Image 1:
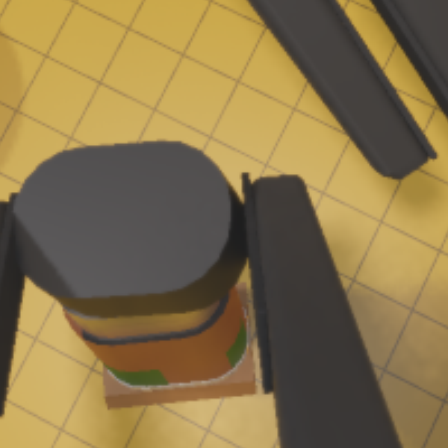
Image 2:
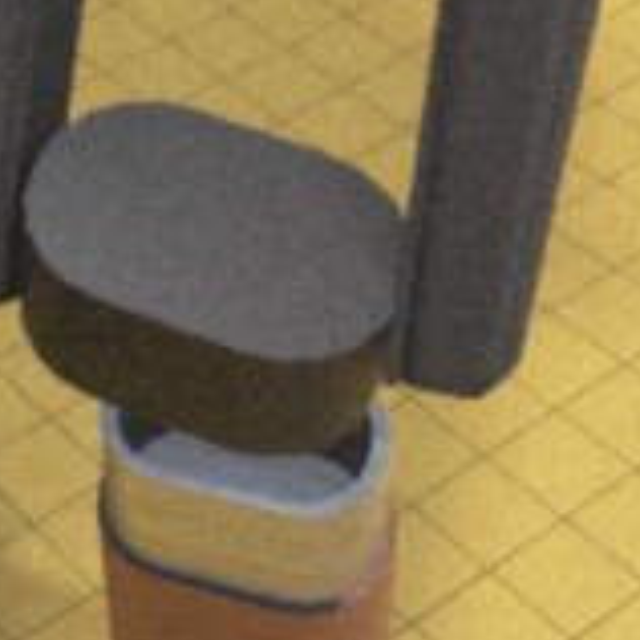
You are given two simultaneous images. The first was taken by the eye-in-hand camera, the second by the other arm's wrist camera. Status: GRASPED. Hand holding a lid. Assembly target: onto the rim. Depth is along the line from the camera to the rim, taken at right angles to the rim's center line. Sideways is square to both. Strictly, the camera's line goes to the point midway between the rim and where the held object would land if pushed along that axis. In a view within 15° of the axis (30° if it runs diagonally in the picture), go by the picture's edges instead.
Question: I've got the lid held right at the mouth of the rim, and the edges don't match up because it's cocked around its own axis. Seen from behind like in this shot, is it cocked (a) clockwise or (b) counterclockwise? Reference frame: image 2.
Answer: a
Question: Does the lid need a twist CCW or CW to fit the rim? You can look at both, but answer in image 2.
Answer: It needs a 4° twist CCW.
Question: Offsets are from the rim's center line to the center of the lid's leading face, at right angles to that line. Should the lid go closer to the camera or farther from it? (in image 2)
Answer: Closer
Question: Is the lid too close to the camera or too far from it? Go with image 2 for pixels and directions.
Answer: Too far
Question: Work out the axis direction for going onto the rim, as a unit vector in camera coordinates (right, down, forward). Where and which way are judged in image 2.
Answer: [0.14, 0.67, 0.73]
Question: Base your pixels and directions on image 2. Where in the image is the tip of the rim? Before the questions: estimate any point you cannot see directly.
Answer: (243, 422)
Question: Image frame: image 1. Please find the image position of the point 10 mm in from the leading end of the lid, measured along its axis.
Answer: (125, 223)
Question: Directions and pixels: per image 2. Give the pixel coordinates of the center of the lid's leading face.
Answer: (200, 327)
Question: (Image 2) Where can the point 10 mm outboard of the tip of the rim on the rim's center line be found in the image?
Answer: (241, 347)
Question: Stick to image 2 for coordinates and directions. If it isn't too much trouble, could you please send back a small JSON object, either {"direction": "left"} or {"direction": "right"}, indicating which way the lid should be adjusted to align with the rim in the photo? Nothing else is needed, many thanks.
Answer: {"direction": "right"}
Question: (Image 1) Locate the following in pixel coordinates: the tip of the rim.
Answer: (132, 264)
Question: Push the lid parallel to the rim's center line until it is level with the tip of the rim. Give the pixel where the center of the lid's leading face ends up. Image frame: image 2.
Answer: (203, 409)
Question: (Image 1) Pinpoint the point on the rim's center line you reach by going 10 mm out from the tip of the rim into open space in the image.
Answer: (121, 245)
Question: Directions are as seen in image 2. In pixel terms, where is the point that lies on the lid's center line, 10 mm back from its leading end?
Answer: (212, 248)
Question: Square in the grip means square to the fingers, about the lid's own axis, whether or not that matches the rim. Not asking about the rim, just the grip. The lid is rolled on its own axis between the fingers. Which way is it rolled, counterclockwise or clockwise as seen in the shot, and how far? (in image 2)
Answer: Clockwise, 4°
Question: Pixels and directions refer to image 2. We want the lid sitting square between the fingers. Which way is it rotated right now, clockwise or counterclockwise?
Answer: Right now it's rotated clockwise, by 4°.
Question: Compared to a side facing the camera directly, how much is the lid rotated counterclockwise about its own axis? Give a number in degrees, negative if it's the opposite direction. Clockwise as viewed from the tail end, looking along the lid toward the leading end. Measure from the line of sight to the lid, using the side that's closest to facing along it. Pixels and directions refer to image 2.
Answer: -13
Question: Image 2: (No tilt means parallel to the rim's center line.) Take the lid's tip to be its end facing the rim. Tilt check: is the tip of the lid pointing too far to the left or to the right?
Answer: left
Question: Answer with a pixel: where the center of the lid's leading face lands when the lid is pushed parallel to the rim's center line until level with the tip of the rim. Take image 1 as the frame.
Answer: (156, 263)
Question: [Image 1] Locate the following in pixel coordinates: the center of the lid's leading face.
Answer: (145, 242)
